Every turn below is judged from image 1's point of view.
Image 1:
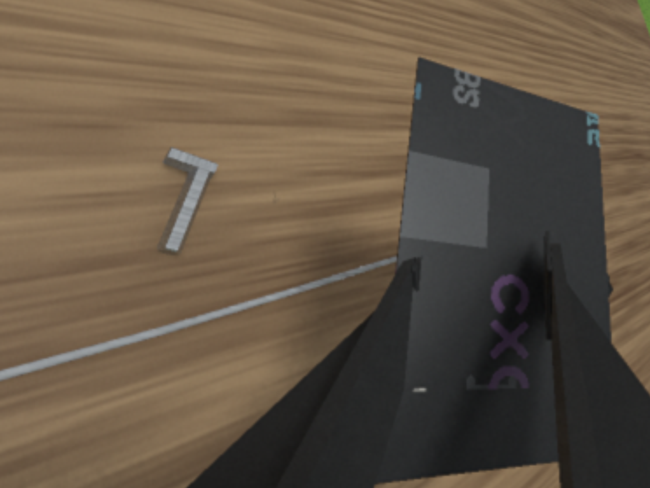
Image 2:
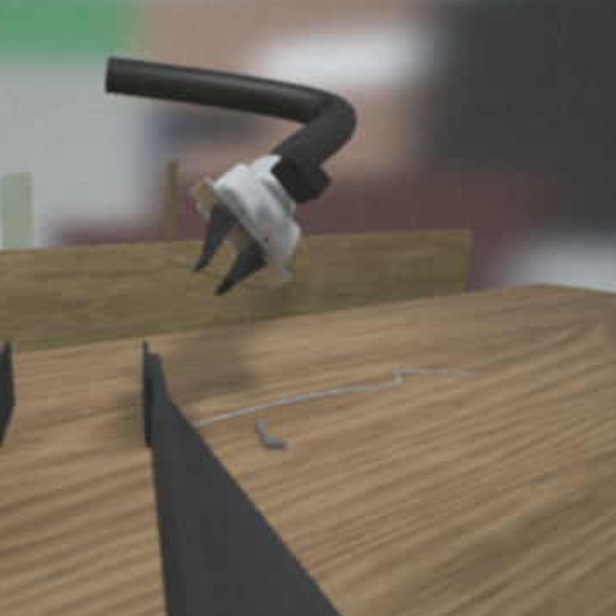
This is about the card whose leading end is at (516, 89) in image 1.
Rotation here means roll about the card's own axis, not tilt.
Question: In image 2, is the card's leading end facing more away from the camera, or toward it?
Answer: Toward
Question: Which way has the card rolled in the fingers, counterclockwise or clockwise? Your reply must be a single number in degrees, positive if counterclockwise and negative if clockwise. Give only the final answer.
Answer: -31.7
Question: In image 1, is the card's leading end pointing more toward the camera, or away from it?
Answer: Away
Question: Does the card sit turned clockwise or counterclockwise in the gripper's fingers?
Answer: Clockwise
